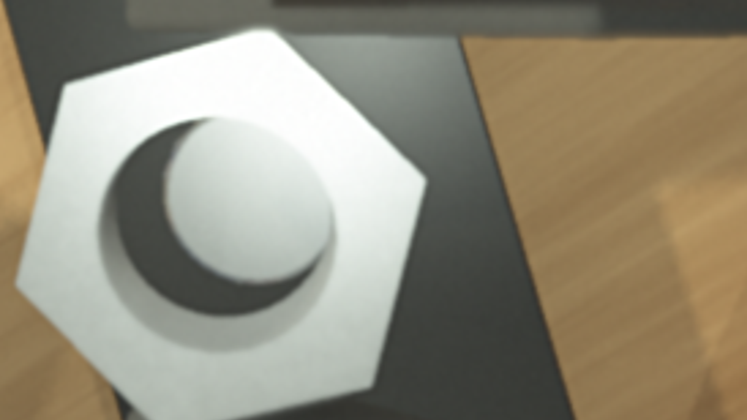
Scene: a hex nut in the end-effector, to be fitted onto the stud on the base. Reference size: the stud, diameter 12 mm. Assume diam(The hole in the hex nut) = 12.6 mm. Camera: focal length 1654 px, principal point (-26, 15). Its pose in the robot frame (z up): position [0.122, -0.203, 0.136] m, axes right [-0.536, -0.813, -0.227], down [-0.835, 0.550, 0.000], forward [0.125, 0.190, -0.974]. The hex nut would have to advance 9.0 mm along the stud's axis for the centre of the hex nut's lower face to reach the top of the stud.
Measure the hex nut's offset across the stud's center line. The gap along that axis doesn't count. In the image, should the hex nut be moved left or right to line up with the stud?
Right
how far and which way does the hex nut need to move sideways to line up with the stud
1.3 mm right
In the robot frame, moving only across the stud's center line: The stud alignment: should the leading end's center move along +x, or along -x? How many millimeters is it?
0.6 mm -x
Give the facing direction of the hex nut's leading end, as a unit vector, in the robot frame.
[0.03, 0.04, -1.00]
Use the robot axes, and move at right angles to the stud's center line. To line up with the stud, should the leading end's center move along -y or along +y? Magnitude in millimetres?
1.1 mm -y
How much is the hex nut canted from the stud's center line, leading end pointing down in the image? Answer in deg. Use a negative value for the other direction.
0
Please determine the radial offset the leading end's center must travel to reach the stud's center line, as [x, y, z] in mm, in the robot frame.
[-0.6, -1.1, 0.0]
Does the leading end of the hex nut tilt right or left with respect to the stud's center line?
Left
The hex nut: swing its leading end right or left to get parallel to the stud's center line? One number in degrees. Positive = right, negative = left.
3
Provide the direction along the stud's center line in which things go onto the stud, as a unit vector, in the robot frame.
[0.00, 0.00, -1.00]
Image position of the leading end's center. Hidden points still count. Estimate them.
(222, 211)
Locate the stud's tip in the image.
(253, 194)
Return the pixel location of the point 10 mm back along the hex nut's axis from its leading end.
(215, 233)
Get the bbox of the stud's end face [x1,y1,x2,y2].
[164, 105, 345, 283]
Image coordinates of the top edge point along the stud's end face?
(253, 104)
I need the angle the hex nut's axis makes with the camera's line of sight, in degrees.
7
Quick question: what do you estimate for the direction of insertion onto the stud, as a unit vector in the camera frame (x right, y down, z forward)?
[0.23, 0.00, 0.97]
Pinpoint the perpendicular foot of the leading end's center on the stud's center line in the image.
(243, 210)
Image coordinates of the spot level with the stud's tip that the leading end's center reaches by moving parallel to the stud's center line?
(233, 194)
